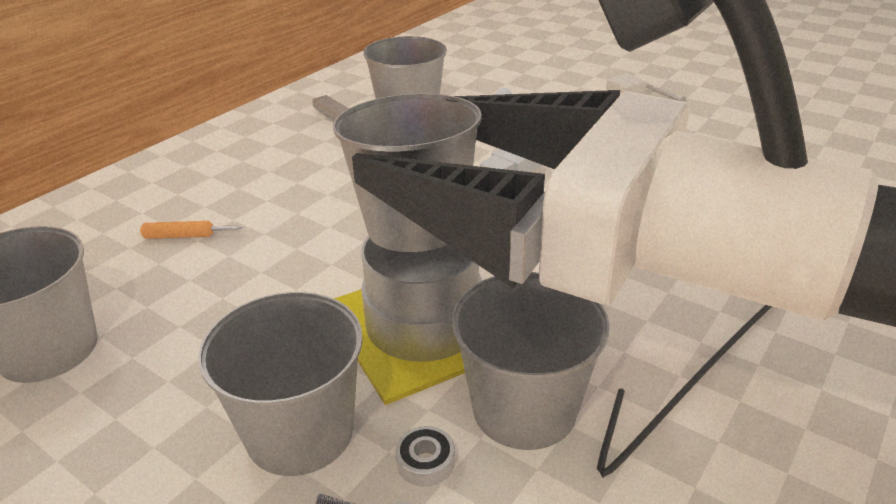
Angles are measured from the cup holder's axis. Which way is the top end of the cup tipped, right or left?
It's tipped left.
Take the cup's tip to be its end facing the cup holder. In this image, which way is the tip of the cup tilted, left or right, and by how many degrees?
Right, 2.2 degrees
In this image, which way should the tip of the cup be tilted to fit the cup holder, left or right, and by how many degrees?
Left, 2.2 degrees
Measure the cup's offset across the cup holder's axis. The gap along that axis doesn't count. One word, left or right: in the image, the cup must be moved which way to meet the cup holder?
right
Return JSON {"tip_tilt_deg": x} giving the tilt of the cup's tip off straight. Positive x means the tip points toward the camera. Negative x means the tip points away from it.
{"tip_tilt_deg": 4.8}
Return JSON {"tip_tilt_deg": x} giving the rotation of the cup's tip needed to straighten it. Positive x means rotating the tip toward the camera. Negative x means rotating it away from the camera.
{"tip_tilt_deg": -4.8}
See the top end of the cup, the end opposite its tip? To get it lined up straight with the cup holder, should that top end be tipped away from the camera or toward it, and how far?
Toward the camera, 4.8 degrees.
